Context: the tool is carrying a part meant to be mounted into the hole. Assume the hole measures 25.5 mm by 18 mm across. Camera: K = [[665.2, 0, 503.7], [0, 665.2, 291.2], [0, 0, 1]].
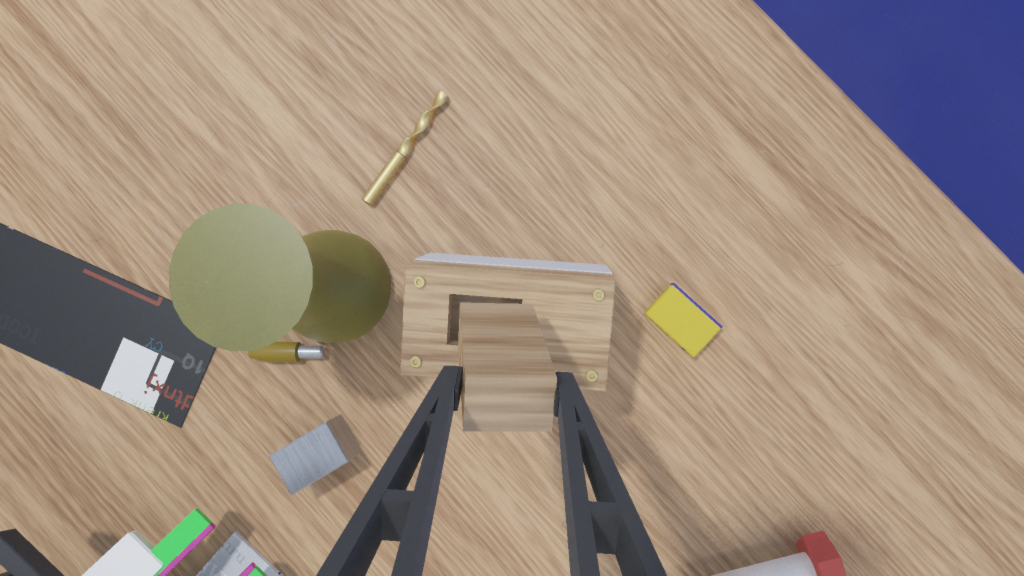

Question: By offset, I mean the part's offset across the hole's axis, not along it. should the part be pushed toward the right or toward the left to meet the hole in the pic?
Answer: toward the left
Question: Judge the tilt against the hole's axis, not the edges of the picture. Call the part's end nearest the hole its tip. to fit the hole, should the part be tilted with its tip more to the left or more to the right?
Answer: right
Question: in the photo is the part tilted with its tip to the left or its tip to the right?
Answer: left
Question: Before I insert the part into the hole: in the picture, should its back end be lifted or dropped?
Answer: Lifted
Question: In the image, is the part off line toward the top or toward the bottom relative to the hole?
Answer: Toward the top
